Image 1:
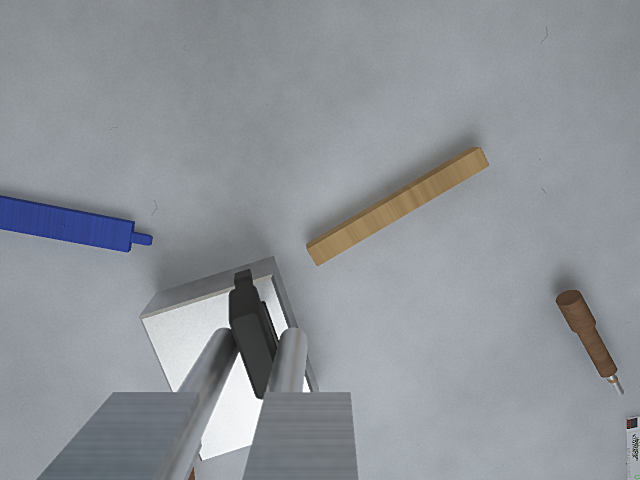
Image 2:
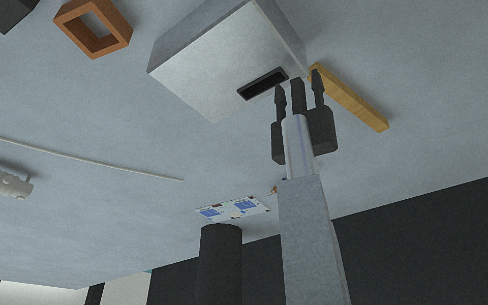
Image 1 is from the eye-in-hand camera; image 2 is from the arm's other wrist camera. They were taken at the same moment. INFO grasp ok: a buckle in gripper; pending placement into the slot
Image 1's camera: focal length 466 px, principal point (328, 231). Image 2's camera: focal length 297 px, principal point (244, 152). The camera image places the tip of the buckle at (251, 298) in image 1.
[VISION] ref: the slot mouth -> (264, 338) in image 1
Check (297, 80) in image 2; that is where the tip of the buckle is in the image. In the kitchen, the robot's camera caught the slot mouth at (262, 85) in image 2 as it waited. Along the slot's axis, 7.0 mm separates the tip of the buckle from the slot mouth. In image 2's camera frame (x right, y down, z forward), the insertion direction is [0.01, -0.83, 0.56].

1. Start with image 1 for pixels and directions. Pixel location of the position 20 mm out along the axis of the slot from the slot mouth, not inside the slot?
(262, 363)
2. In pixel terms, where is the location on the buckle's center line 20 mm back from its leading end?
(253, 322)
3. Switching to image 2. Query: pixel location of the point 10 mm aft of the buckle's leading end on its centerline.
(298, 96)
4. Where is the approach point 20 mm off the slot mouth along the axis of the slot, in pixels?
(263, 114)
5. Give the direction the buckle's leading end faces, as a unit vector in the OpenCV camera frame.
[0.02, -0.89, 0.46]
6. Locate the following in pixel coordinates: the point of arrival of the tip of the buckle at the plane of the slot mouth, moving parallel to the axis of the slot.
(296, 71)
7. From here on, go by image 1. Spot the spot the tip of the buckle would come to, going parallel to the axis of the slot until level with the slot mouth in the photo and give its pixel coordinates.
(252, 291)
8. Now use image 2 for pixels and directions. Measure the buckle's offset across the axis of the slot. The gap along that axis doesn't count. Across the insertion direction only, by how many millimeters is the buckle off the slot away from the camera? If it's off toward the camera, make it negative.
-8 mm
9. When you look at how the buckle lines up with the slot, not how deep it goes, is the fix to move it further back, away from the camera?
Yes
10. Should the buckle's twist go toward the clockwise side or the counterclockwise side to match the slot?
counterclockwise
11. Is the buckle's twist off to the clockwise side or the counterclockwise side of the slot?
clockwise
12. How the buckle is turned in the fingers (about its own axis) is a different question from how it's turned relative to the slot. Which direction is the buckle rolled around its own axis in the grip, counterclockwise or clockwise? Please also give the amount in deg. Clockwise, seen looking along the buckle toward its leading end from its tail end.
14° counterclockwise
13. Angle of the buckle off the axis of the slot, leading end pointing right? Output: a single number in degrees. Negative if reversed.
+1
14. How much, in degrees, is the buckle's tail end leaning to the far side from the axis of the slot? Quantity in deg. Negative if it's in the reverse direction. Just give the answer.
+6
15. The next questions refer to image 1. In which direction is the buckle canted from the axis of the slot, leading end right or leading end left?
left
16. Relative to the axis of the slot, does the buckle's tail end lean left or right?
right
